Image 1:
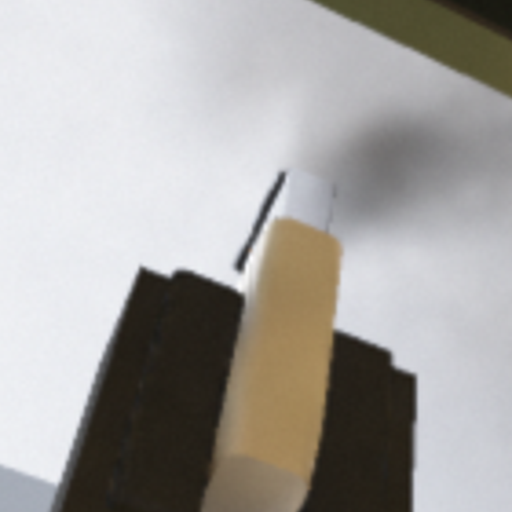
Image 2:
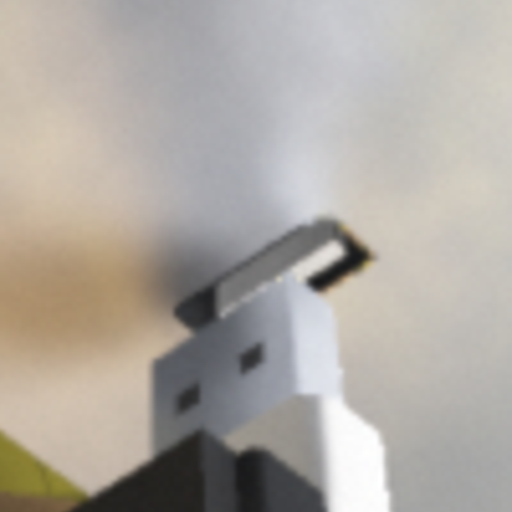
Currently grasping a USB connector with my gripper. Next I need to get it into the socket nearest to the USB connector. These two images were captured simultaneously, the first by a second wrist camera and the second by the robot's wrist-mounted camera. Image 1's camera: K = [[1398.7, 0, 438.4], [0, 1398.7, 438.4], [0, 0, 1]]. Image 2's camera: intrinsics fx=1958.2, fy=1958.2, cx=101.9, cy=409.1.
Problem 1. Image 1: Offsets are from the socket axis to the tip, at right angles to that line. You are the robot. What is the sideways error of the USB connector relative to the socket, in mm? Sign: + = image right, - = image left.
+1 mm

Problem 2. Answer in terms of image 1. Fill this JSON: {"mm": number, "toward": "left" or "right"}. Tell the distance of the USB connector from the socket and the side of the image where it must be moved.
{"mm": 1, "toward": "left"}

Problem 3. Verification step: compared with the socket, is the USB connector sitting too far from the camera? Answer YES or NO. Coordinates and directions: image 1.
NO
